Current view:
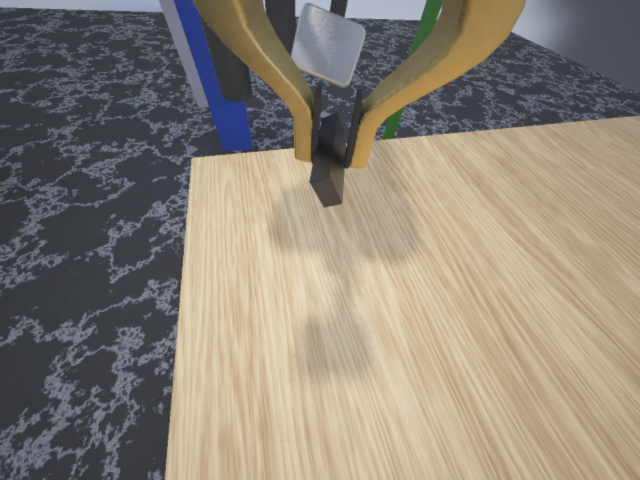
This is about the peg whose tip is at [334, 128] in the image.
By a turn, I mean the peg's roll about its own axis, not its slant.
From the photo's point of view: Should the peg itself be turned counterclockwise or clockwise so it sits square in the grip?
clockwise
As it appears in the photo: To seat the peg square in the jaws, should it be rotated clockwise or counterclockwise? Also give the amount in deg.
27 deg clockwise
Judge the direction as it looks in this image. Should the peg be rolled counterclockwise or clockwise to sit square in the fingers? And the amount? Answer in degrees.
27 deg clockwise
